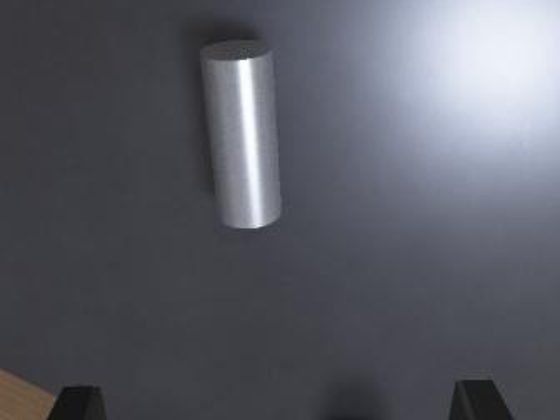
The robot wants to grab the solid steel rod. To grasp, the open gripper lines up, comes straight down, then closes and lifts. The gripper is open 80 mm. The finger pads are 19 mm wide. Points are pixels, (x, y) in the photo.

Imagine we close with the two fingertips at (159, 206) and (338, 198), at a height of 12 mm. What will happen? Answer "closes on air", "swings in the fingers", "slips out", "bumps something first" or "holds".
holds
